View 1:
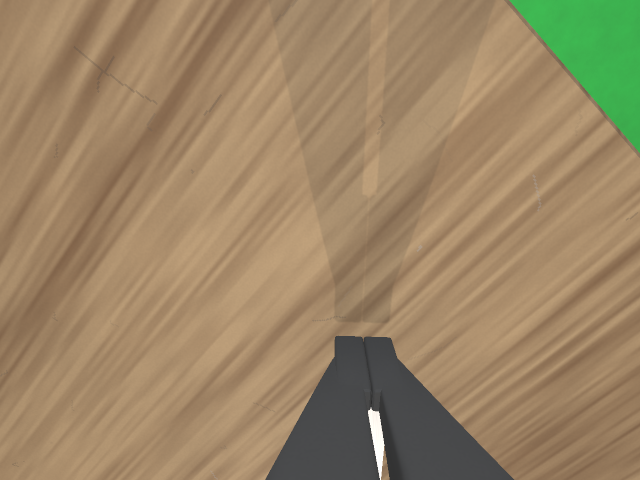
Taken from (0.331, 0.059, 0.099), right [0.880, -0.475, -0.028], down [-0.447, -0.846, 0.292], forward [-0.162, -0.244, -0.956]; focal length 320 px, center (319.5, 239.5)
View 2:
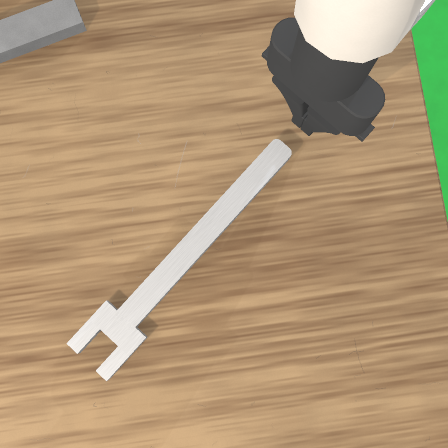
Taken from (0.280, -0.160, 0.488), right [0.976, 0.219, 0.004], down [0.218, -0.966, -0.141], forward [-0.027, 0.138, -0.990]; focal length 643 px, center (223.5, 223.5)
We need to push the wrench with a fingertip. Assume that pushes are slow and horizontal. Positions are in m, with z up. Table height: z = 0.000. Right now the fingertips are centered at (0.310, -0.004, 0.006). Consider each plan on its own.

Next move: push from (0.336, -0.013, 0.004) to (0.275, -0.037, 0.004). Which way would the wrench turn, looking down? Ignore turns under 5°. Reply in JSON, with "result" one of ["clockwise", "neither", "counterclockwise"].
{"result": "counterclockwise"}

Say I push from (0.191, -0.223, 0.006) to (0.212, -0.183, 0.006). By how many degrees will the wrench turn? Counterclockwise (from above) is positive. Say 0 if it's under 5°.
0

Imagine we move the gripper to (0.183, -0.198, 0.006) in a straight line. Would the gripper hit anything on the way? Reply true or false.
true
